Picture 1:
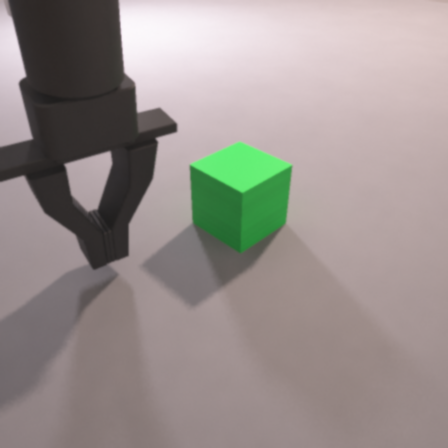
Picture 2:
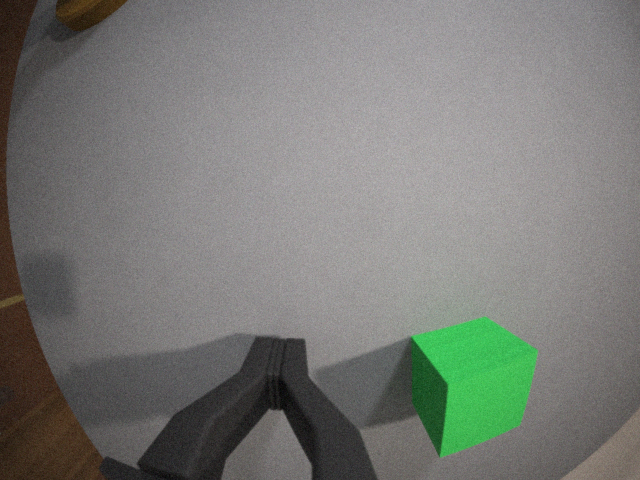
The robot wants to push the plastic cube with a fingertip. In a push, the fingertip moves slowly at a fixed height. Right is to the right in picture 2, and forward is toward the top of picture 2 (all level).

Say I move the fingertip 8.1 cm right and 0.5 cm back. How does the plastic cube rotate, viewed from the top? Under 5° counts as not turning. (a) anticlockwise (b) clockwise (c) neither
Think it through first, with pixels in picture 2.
The push goes from [280, 356] to [444, 355].
In picture 2, it goes mostly right.
The center of mass is at [468, 383]. Projected to the push's height, it's at [456, 370].
The push's line passes above the center of mass.
Pushing right, above the center of mass, turns it clockwise.
Answer: b
